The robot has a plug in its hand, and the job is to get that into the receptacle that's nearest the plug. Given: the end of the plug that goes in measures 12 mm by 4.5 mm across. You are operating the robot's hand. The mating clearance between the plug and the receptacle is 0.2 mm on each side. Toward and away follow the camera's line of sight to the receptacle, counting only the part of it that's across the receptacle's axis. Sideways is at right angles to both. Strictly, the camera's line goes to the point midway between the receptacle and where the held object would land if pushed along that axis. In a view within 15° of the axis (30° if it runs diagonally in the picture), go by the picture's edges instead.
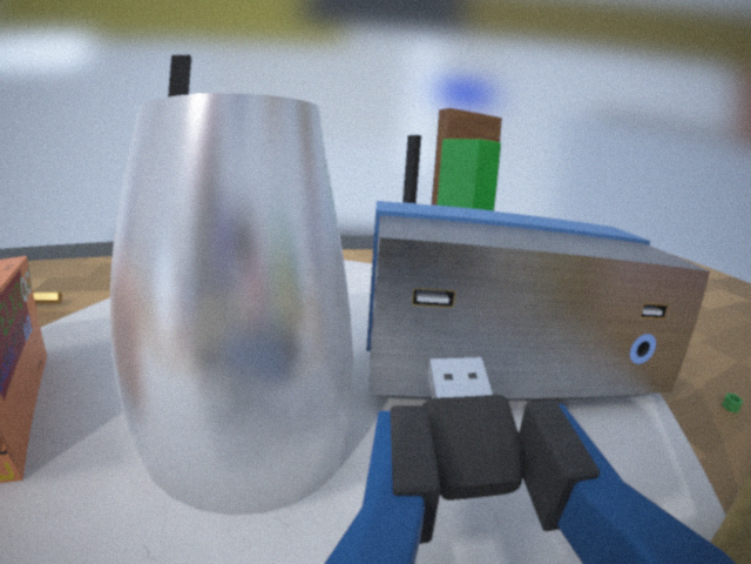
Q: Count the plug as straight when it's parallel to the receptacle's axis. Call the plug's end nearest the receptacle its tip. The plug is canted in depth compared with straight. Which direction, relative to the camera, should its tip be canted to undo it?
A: Away from the camera
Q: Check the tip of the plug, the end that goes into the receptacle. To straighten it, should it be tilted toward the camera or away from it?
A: Away from it
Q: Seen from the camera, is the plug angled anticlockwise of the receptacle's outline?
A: Yes
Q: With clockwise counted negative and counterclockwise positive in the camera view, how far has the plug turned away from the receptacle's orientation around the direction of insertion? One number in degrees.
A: +3°
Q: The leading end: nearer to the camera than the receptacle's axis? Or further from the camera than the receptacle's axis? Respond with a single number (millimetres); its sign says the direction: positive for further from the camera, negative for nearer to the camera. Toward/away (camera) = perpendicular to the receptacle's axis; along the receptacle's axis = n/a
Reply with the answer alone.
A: 3
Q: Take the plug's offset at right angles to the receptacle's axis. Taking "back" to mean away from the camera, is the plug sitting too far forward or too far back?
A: too far back
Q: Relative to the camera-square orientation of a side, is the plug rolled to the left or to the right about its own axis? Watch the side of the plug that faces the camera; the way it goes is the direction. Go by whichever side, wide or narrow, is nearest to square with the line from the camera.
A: Right
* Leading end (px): (454, 364)
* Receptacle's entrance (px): (433, 297)
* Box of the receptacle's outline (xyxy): [412, 288, 455, 306]
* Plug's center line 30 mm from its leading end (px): (480, 483)
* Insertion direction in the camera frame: [0.01, -0.30, 0.95]
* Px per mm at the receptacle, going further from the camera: 3.1
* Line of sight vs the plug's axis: 48°
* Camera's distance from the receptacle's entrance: 12.1 cm
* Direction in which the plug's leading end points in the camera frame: [-0.03, -0.56, 0.83]
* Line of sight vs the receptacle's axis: 21°
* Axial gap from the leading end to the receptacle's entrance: 35 mm
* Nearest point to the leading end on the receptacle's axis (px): (453, 351)
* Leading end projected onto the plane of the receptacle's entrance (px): (435, 308)
